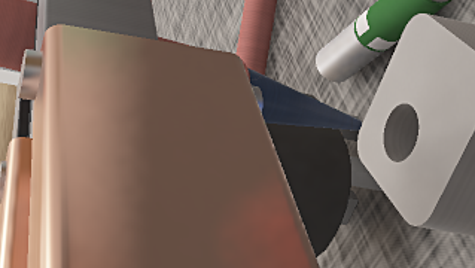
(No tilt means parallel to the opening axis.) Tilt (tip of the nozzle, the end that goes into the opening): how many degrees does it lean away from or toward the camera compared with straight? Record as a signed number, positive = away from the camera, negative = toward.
3°

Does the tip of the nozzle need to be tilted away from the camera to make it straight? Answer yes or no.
no

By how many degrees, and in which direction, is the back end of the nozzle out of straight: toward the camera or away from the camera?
3°, toward the camera

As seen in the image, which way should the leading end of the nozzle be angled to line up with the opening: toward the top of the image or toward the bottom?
top
